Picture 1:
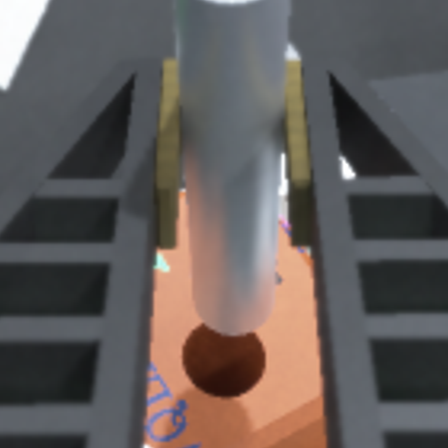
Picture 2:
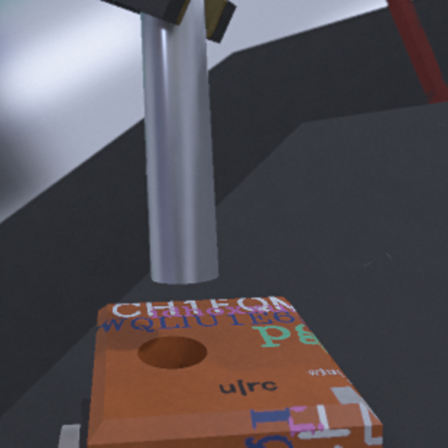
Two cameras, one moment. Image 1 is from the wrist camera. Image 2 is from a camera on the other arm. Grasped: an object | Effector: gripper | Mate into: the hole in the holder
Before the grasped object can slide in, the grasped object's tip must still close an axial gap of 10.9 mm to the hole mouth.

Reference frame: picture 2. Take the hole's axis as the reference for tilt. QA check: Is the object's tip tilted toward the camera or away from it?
The tip is tilted 8° toward the camera.
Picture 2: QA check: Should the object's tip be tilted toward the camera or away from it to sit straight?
The tip should be tilted 8° away from the camera.
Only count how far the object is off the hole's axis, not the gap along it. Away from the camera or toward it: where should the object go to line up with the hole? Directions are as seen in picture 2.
Away from it
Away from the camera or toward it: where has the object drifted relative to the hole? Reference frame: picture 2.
Toward it
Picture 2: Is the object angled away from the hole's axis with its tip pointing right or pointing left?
right
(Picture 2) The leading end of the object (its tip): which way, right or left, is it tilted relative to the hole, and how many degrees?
Right, 2°
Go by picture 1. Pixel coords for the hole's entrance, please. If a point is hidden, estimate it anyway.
(223, 357)
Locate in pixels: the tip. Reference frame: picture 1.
(234, 295)
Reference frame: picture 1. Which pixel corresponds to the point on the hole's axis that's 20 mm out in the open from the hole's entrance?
(242, 269)
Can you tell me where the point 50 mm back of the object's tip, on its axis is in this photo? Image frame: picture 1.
(231, 52)
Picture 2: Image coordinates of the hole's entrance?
(172, 351)
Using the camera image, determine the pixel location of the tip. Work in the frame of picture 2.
(184, 276)
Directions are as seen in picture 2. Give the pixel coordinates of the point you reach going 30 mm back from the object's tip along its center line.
(174, 59)
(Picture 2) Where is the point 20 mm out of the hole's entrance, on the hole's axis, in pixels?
(171, 208)
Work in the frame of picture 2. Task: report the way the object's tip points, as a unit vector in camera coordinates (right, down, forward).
[0.05, 0.99, -0.10]
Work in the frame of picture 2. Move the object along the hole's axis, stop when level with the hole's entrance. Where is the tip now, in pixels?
(185, 354)
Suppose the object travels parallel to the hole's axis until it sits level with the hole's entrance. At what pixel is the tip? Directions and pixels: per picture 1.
(224, 341)
